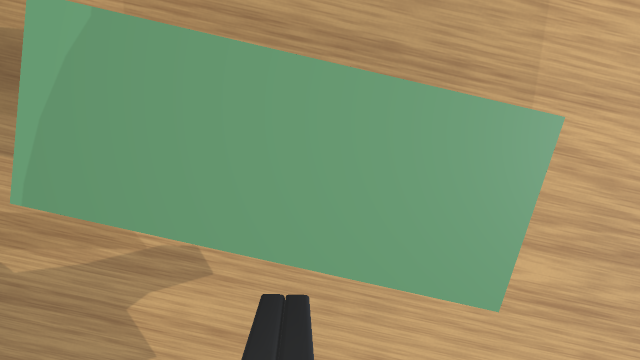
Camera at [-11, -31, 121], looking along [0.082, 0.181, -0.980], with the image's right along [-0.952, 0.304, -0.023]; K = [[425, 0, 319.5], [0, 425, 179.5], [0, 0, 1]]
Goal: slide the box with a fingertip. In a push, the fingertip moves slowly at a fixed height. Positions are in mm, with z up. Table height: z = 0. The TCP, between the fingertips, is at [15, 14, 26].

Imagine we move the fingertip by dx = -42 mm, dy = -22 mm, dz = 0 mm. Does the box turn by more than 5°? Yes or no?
Yes
